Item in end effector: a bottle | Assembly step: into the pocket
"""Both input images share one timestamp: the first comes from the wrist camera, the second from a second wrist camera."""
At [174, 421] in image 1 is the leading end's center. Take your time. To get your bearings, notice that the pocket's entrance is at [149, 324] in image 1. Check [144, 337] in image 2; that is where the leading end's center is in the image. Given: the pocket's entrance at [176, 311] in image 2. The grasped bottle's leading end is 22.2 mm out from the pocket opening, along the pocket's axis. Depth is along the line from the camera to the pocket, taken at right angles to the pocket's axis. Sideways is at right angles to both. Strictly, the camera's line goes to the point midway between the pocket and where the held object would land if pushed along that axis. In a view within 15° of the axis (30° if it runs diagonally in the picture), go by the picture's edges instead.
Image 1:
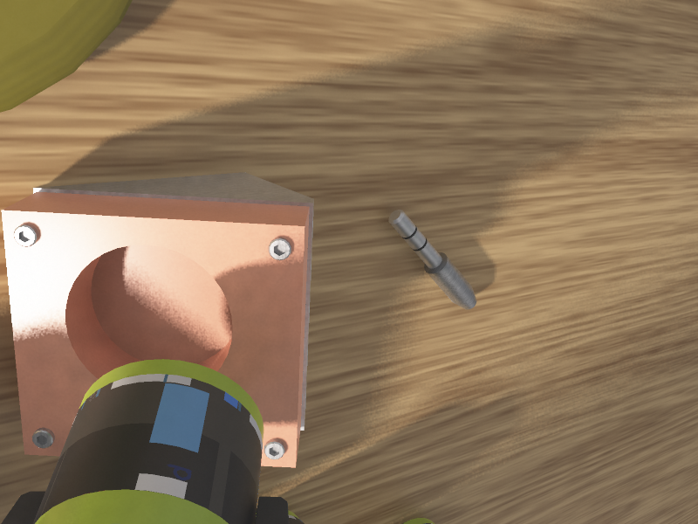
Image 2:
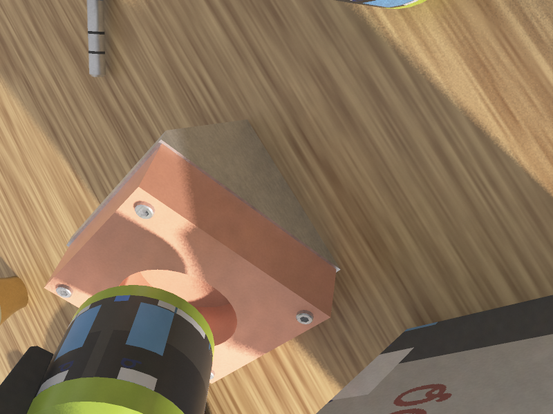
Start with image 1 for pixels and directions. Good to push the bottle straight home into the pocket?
Not yet. Tilt the bottle's tail end 9° to the left and 13° nearer to the camera, pivoting on its leading end. Move the bottle 1.55 cm to the left and 0.63 cm nearer to the camera. Then push it straight in.

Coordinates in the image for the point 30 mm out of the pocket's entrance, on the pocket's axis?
[109, 382]

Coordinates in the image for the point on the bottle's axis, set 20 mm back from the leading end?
[155, 497]

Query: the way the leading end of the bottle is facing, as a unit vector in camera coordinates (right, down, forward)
[-0.02, -0.55, 0.83]

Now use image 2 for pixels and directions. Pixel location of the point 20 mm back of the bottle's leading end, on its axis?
[126, 393]

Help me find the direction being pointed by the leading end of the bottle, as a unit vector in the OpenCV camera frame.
[0.02, -0.48, 0.88]

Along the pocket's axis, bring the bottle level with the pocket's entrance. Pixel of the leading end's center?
[169, 277]

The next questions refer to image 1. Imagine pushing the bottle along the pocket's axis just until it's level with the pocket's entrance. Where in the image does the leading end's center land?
[195, 374]
